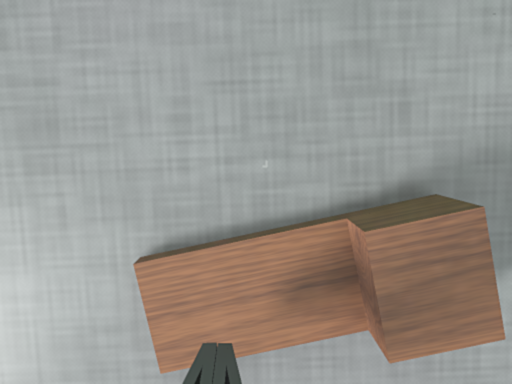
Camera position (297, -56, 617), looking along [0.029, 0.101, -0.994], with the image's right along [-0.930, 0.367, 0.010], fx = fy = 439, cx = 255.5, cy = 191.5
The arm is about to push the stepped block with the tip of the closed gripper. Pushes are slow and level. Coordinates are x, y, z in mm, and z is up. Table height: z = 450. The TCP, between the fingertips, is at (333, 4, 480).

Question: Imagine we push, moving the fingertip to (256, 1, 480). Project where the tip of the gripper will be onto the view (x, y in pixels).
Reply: (438, 263)

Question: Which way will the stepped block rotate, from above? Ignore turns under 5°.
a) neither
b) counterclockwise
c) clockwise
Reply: a

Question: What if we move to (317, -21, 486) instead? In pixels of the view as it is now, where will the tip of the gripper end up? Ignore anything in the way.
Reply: (231, 275)
